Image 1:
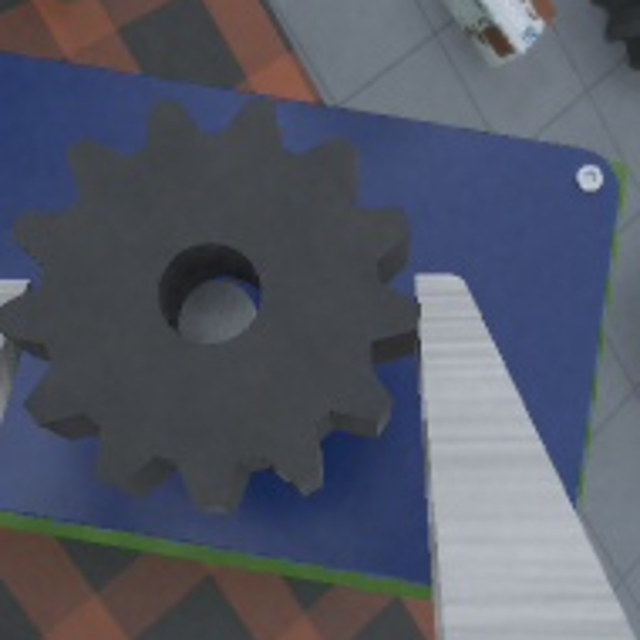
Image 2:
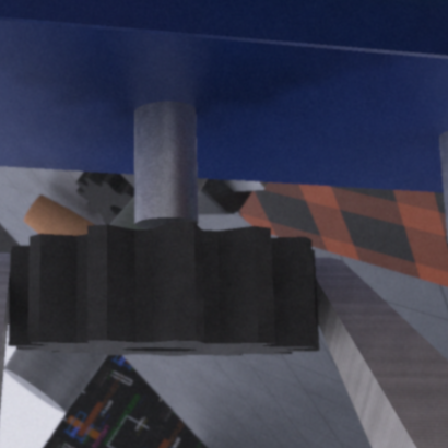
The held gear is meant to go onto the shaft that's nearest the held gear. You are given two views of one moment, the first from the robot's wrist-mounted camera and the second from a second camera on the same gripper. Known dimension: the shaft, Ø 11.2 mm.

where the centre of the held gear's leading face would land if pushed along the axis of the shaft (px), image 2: (157, 221)
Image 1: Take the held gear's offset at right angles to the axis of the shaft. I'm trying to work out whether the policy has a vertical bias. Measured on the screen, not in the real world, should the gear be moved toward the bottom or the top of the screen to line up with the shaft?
Top
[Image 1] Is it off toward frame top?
No
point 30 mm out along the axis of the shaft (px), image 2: (169, 393)
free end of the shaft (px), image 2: (166, 223)
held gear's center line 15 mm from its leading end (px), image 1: (211, 296)
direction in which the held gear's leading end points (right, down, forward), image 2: [0.02, -0.98, 0.18]
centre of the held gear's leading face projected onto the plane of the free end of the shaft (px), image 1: (229, 330)
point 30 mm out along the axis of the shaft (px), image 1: (186, 265)
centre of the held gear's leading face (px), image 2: (158, 252)
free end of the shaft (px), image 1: (217, 319)
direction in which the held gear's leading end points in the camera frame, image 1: [-0.01, 0.18, 0.98]
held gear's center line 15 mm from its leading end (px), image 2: (159, 337)
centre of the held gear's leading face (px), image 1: (225, 322)
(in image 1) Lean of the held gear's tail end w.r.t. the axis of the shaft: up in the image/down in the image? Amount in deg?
0 degrees
